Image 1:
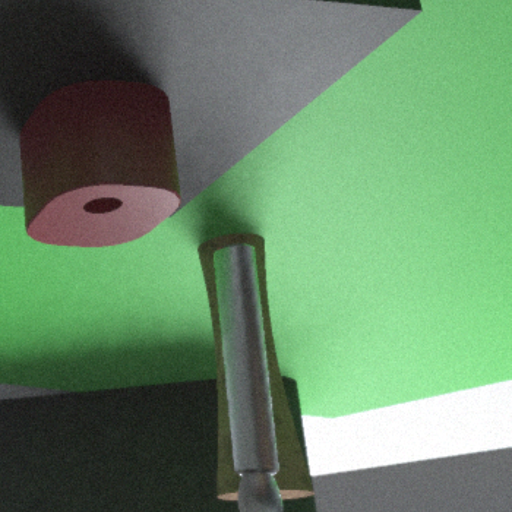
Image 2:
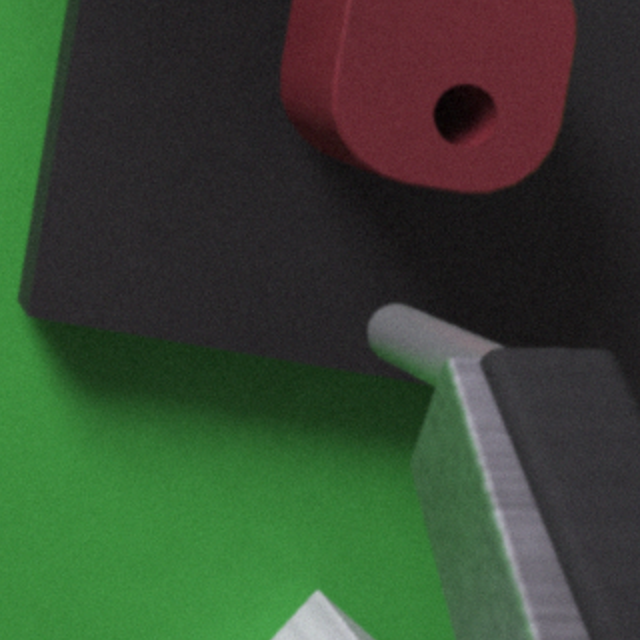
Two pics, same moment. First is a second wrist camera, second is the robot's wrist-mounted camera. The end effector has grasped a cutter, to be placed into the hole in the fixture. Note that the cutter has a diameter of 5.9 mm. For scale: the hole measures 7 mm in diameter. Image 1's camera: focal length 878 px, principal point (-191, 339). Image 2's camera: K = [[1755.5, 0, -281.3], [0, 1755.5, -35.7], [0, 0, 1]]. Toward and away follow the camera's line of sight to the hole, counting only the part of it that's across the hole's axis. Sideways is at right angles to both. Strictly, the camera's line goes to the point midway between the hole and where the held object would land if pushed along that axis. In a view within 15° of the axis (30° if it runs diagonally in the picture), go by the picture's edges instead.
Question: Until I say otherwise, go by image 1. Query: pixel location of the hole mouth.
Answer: (102, 205)
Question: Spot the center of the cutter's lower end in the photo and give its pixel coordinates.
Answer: (233, 248)
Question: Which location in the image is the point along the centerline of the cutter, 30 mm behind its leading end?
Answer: (253, 439)
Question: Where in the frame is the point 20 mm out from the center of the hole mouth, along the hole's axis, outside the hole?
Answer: (112, 307)
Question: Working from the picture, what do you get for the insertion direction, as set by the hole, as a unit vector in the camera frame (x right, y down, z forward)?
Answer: [0.01, -0.96, 0.29]
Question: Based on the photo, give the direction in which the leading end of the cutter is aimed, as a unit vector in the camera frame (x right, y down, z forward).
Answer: [0.01, -0.97, 0.23]
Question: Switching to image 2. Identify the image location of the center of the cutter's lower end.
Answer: (395, 332)
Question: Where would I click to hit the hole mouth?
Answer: (465, 115)
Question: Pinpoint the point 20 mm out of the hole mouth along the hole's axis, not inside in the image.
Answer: (543, 136)
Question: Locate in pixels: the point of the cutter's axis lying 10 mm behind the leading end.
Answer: (431, 349)
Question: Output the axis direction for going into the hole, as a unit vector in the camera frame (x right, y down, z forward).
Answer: [0.04, -0.02, 1.00]
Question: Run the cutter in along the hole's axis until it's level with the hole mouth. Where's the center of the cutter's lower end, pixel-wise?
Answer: (341, 297)
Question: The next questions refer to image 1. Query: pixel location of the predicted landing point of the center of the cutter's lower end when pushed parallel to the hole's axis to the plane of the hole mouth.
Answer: (219, 150)
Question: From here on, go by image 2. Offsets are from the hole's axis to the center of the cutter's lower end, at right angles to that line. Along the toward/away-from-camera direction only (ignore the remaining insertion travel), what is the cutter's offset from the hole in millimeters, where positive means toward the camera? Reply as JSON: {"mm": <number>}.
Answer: {"mm": 3.9}
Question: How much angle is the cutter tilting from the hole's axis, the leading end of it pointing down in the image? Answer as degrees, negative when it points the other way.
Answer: 3
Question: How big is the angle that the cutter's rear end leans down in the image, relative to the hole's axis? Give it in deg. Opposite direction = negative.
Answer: -3
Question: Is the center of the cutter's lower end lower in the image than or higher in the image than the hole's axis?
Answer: lower
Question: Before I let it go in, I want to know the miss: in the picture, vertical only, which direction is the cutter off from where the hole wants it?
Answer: Down
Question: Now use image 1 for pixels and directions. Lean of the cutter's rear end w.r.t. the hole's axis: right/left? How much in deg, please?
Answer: left, 1°
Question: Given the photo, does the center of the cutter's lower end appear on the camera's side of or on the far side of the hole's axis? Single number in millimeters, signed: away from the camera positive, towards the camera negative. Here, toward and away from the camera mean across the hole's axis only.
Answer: -14.0
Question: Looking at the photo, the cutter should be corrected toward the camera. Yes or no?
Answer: No
